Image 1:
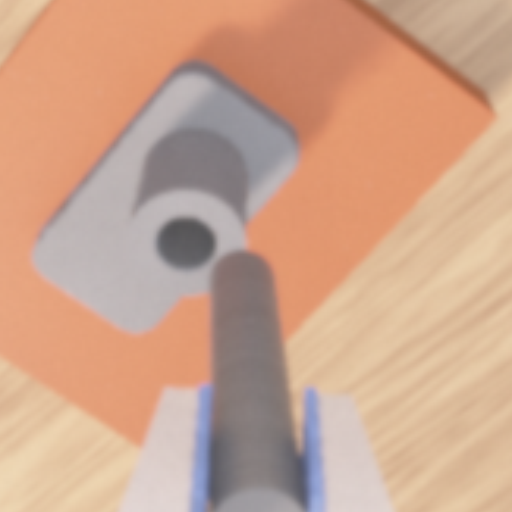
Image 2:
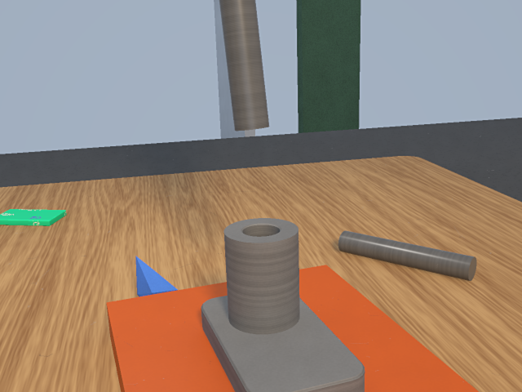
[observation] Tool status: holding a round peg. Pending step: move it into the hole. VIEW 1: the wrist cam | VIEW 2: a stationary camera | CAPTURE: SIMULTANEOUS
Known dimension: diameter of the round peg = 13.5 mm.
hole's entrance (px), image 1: (186, 244)
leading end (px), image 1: (242, 281)
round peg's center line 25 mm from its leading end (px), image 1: (246, 339)
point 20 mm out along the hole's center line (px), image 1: (180, 290)
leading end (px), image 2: (252, 128)
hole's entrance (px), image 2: (261, 229)
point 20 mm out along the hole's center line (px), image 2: (259, 177)
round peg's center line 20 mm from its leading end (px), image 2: (246, 75)
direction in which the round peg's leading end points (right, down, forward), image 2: [0.11, 0.98, 0.18]
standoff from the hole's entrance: 35 mm
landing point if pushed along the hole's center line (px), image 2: (255, 215)
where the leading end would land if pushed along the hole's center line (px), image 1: (244, 200)
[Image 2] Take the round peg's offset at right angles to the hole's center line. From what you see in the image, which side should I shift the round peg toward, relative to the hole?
The right
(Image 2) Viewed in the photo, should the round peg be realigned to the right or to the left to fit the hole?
Right
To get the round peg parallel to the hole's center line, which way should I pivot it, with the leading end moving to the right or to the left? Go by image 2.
left
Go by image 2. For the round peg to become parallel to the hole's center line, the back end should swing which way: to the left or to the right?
right
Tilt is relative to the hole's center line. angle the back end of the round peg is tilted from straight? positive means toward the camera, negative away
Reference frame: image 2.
-6°
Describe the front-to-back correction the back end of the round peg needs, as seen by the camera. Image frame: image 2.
Leaning toward the camera
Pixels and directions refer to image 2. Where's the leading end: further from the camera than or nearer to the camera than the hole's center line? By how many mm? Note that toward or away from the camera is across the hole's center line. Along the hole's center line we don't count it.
18 mm further
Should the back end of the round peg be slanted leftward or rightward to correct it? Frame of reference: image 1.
It should be slanted leftward.
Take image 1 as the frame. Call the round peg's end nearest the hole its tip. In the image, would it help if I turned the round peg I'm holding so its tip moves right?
Yes
